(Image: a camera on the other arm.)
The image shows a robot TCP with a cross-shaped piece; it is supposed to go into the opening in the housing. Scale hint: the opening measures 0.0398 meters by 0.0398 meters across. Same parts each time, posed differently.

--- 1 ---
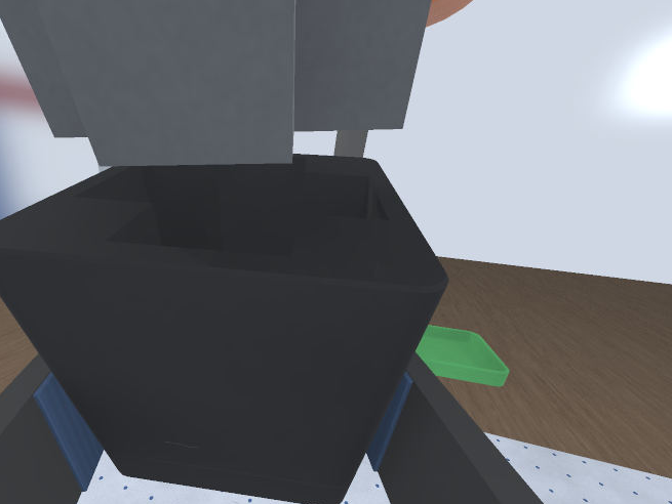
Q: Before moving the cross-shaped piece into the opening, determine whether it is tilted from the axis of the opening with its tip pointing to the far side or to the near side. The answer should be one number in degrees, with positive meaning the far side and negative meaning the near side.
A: 2
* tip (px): (232, 120)
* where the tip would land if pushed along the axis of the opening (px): (235, 191)

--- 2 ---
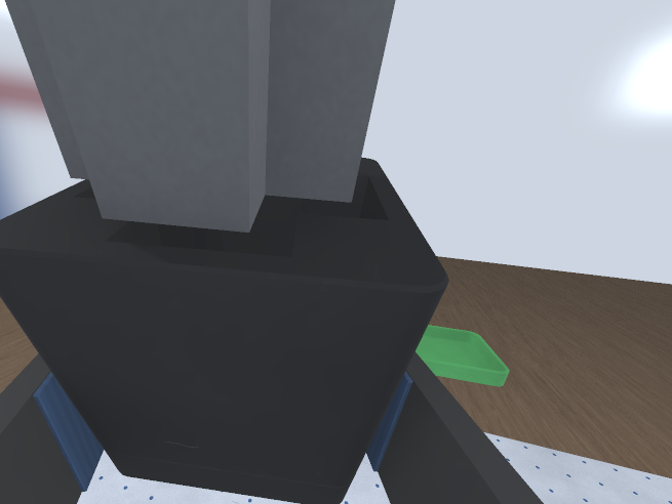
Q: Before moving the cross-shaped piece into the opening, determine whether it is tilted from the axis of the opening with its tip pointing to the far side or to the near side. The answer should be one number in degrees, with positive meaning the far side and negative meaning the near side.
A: 1
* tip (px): (221, 172)
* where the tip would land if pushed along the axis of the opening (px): (221, 183)

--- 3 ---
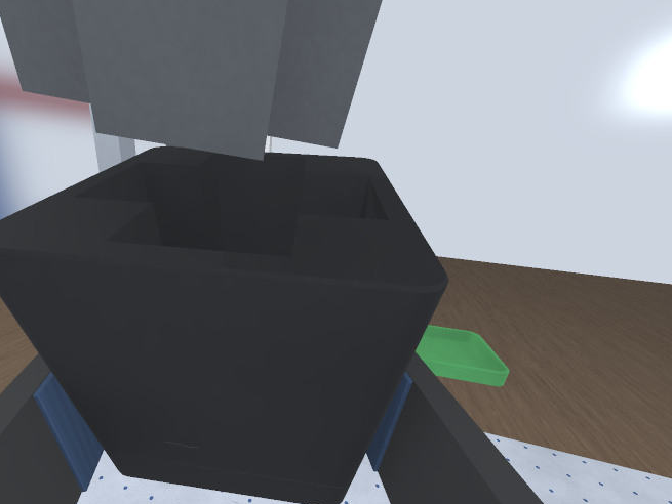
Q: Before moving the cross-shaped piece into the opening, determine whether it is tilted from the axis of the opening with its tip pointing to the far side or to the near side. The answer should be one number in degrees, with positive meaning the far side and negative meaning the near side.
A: 4
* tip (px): (200, 110)
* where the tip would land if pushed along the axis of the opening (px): (206, 176)

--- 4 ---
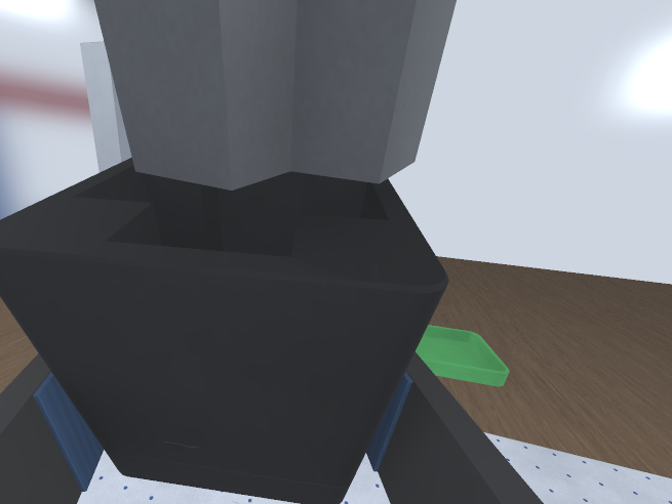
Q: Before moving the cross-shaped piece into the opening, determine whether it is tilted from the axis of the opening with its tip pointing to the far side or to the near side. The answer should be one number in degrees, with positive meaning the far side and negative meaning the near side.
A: -3
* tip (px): (273, 156)
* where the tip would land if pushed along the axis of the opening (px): (273, 179)

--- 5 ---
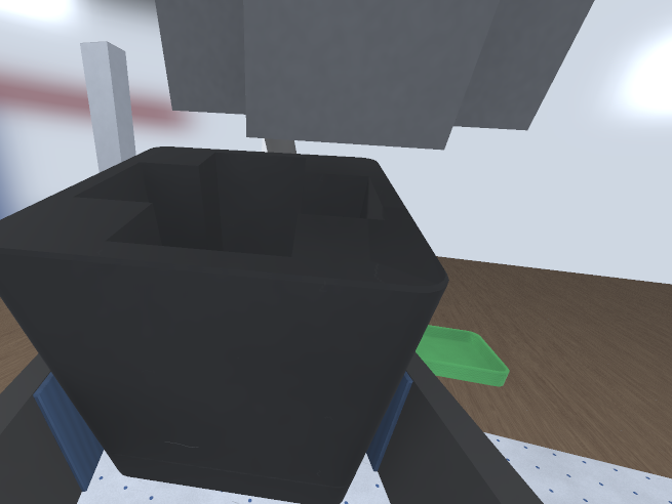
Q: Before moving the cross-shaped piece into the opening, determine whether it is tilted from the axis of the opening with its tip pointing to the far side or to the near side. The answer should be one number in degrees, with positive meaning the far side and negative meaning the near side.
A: 2
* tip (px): (338, 109)
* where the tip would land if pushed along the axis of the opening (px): (326, 190)
